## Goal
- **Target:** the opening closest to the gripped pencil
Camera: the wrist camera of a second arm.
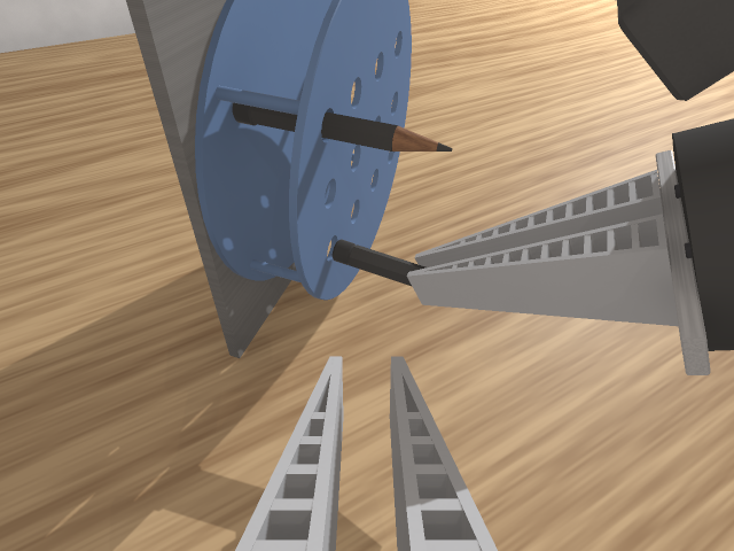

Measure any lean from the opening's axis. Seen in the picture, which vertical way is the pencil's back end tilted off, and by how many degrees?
Down, 4°
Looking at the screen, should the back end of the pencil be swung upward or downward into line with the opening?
upward
